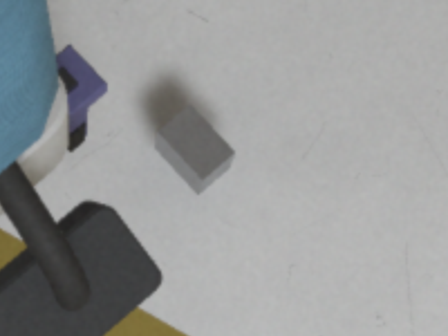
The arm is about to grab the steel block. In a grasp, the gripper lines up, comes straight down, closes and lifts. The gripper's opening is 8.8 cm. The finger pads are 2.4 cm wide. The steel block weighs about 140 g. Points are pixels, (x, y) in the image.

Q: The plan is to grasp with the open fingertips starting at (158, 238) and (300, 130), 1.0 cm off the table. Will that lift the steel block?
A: Yes.
